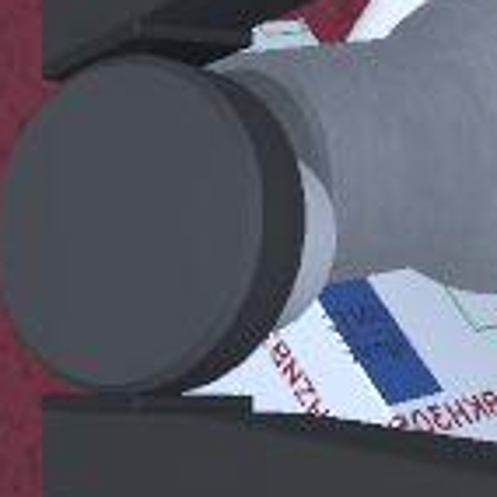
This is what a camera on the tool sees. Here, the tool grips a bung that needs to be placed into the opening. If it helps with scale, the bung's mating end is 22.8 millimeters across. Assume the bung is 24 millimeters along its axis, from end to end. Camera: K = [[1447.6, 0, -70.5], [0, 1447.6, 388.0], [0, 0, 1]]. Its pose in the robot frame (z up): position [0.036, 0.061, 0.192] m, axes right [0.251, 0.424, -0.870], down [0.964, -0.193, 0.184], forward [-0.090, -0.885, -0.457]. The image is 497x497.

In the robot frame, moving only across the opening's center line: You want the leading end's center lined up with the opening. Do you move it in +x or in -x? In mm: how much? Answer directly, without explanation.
-x, 8 mm
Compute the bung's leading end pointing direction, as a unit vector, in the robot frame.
[0.12, -0.32, -0.94]
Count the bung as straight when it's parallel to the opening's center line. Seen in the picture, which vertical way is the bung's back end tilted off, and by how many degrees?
Up, 10°
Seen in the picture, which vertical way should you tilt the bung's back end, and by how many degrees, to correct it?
Down, 10°
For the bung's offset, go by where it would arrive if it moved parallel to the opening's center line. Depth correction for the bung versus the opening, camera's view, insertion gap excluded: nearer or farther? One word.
farther
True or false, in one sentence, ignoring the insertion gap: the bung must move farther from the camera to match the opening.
True, it must move farther from the camera.
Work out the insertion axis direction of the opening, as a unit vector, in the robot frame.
[0.00, 0.00, -1.00]
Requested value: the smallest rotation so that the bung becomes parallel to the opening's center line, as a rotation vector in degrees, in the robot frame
[19, 7, 0]
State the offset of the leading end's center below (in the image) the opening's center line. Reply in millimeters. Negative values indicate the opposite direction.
7
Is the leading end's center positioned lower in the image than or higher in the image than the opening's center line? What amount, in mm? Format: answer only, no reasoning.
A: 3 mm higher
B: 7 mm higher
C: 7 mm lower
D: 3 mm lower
C
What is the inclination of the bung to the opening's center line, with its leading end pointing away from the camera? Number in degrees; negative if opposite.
17
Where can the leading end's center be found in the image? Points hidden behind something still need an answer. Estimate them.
(251, 242)
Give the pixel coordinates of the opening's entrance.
(244, 177)
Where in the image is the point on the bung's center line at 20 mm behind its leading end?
(134, 228)
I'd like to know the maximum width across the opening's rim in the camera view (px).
214 px
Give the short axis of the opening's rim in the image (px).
142 px
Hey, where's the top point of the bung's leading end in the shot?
(246, 149)
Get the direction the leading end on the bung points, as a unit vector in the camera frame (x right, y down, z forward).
[0.71, 0.00, 0.70]
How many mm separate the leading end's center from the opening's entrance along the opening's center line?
6 mm
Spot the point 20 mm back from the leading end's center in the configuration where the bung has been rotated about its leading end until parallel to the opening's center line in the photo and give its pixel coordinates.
(95, 270)
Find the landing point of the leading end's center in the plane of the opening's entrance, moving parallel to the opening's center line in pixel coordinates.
(293, 235)
